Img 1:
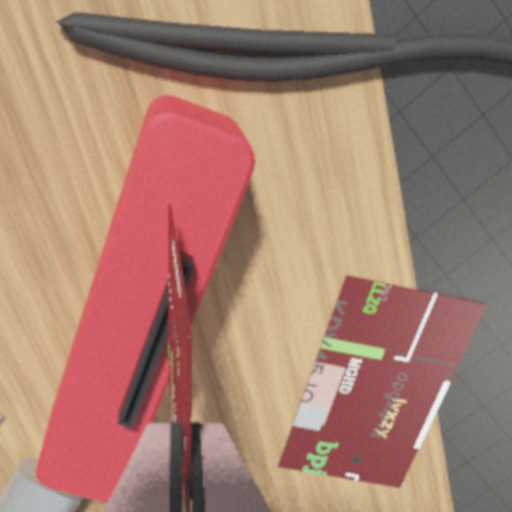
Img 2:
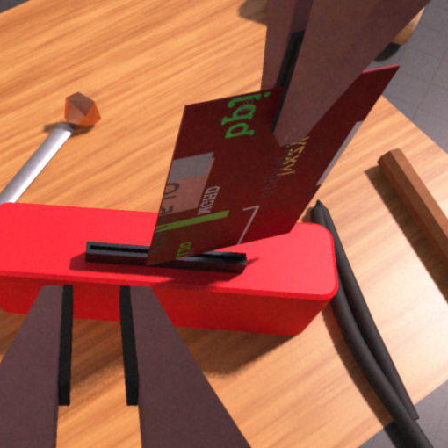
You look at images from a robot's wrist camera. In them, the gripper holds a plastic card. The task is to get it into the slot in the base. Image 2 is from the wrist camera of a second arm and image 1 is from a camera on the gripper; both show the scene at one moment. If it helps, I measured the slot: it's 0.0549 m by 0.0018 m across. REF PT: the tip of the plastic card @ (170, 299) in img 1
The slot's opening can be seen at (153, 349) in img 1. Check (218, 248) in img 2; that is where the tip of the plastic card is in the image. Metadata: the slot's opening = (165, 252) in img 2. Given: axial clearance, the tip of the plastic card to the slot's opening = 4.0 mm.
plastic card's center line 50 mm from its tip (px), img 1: (178, 382)
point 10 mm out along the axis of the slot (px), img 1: (153, 365)
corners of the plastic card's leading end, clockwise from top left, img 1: (167, 208), (171, 208), (172, 380), (169, 380)
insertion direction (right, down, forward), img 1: [-0.02, -0.47, 0.88]
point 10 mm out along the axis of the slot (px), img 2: (168, 239)
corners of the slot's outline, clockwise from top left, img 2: (91, 245), (240, 256), (240, 260), (91, 249)
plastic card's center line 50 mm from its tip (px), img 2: (255, 170)
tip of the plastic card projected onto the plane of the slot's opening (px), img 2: (216, 253)
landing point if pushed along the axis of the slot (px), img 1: (169, 294)
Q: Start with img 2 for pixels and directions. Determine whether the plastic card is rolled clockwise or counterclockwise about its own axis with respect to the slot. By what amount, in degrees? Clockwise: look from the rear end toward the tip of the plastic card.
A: counterclockwise, 20°
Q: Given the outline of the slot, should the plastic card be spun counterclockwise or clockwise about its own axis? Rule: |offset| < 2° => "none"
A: clockwise
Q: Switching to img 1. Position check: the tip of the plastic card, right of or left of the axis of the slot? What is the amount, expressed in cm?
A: right, 0.5 cm
